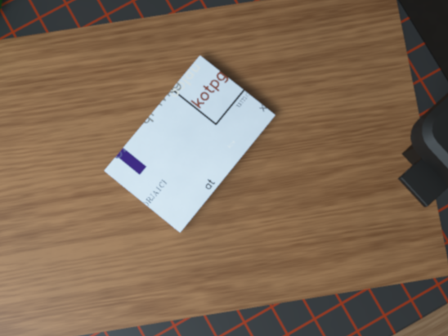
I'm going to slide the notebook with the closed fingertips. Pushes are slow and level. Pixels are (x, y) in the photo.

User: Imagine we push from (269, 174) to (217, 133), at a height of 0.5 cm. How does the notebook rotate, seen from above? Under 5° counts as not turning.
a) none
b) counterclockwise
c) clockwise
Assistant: b
